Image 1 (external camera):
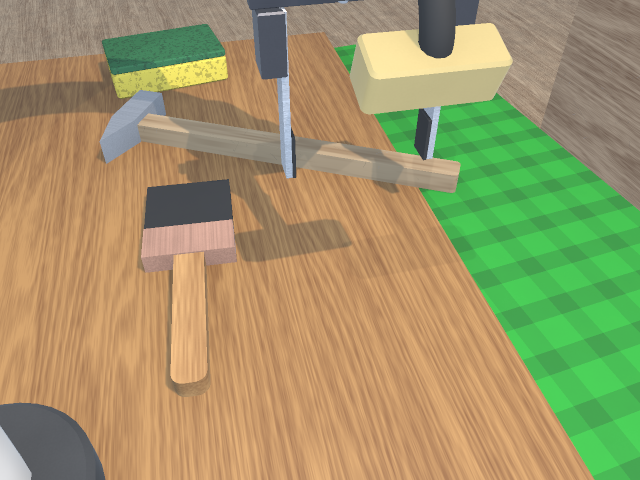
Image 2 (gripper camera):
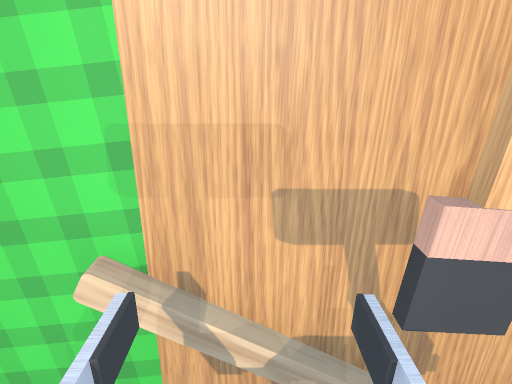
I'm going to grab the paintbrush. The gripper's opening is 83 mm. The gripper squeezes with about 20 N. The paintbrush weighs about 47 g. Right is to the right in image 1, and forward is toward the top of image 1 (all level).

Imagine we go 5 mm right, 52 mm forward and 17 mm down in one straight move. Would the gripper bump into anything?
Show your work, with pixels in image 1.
Path of the gripper's tip: [357, 161] to [359, 139]
Height above the table: 39 mm to 22 mm
Nothing is in the way.
Answer: No.
